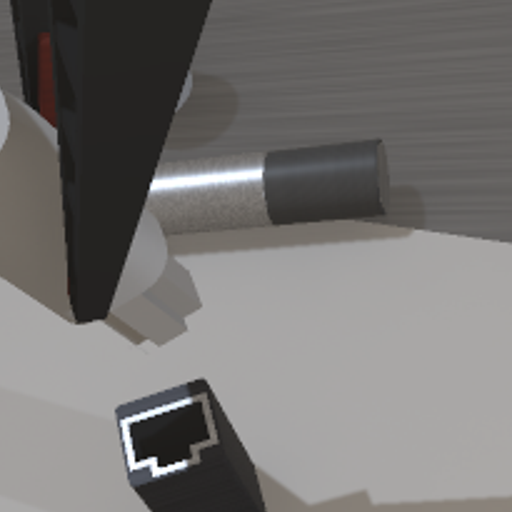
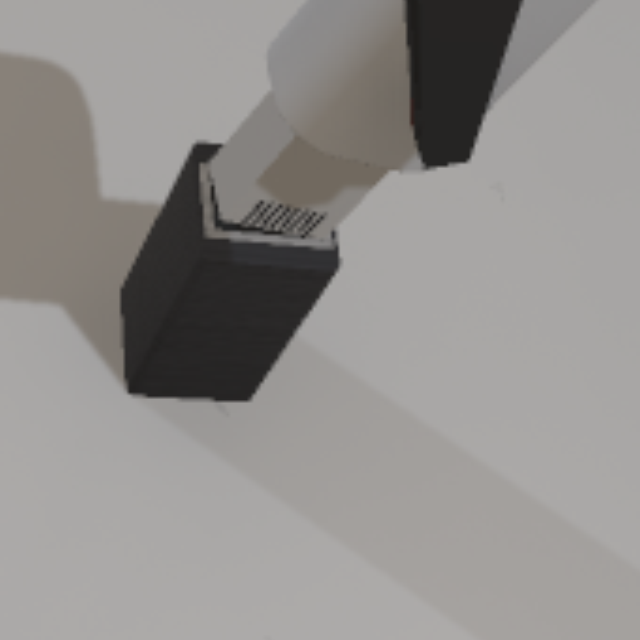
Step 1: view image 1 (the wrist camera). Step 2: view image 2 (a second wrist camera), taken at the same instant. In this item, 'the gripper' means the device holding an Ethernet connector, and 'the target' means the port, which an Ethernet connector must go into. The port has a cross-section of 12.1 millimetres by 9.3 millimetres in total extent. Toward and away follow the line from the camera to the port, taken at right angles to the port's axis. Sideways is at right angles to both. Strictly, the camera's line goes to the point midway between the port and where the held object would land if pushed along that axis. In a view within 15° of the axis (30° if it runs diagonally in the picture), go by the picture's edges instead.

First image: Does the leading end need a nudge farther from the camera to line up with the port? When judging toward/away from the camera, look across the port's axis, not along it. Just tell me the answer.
no

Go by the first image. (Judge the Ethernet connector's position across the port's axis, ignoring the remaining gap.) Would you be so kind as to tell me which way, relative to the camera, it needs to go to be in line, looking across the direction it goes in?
Toward the camera

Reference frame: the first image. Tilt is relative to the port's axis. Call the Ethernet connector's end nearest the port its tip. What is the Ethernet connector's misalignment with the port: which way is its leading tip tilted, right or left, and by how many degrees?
Right, 14 degrees

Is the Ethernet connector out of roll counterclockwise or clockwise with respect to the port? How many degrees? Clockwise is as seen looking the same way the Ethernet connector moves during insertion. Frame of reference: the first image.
4° counterclockwise

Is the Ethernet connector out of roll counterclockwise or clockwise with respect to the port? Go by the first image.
counterclockwise

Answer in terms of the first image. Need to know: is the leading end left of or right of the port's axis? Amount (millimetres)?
9.0 mm right

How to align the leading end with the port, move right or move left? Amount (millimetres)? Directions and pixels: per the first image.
9.0 mm left
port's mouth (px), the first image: (168, 431)
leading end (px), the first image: (163, 309)
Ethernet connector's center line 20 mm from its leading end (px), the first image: (90, 253)
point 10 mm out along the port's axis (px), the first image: (148, 401)
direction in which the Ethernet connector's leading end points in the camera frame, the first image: [0.54, 0.35, 0.76]
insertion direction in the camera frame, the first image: [0.36, 0.50, 0.79]
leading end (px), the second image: (265, 203)
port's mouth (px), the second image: (266, 206)
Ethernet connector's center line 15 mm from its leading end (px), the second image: (351, 107)
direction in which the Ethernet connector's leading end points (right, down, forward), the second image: [-0.57, 0.57, 0.60]
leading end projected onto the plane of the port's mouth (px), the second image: (216, 287)
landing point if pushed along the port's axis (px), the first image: (194, 362)

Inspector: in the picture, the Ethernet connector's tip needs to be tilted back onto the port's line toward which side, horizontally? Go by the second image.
Right

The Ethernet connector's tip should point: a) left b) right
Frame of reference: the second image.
b

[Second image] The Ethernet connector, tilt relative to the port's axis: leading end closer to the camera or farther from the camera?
closer

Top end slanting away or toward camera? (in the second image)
away
